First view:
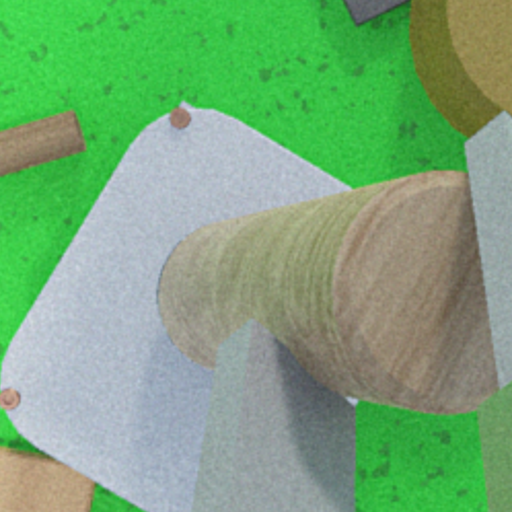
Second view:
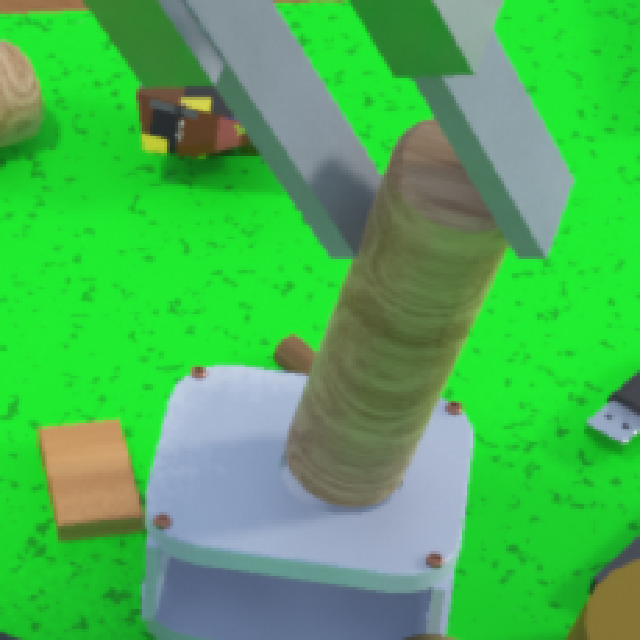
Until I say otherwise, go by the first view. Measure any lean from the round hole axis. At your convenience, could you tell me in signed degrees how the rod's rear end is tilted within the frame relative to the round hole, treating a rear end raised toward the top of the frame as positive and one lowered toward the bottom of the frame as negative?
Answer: +2°
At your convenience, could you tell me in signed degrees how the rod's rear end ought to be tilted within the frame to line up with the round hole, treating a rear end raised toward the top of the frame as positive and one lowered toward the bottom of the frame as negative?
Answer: -2°
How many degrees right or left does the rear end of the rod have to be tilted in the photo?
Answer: 15° left.
